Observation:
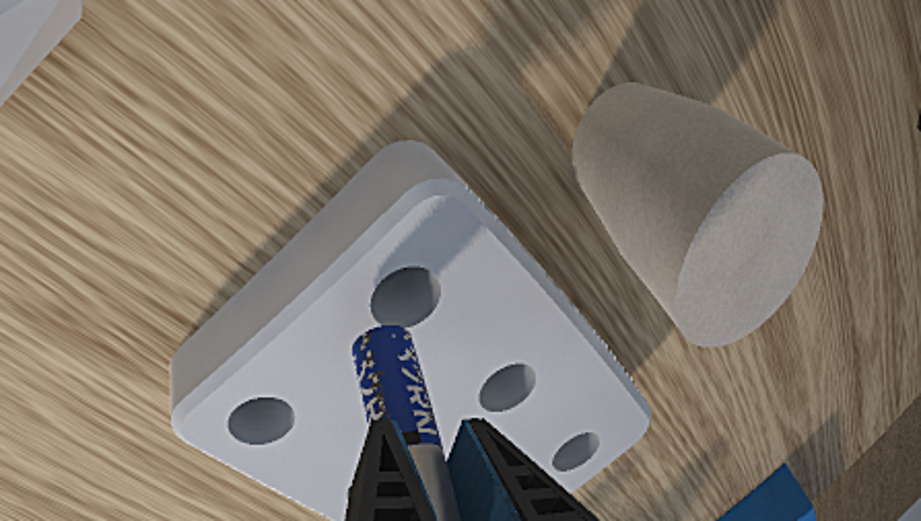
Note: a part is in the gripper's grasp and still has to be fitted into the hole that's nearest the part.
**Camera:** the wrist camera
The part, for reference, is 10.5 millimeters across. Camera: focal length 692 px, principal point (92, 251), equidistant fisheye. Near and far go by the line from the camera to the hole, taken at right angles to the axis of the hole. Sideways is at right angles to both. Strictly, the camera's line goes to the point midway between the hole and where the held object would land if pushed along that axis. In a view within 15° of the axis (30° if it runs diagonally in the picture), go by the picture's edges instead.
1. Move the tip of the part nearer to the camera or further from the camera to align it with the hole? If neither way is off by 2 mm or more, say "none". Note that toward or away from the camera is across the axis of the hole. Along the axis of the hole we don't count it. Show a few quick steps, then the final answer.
Tip at (381, 343), hole at (406, 298)
Gap along the axis ≈ 7.3 mm
Pushed straight in, it lands at (370, 316)
Its miss has a component of 0.2 px further from the camera
Scale that way ≈ 4.3 px/mm
Offset = 0.2 / 4.3 = 0.0 mm
Answer: none

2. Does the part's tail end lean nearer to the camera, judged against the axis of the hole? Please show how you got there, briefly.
If it were straight, the part would be seen about 43° from end-on
It's seen about 56° from end-on
Its tail end leans 56 - 43 = 13° further from the camera, so its tip points nearer to the camera
Answer: no

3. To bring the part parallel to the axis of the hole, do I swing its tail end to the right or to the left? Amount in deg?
right, 6 degrees
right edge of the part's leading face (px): (408, 332)
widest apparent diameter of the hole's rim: 75 px
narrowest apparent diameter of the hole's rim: 57 px
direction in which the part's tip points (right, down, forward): [0.04, -0.71, 0.71]
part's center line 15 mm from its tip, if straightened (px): (405, 404)
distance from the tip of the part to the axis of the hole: 7.1 mm
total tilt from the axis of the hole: 14 degrees
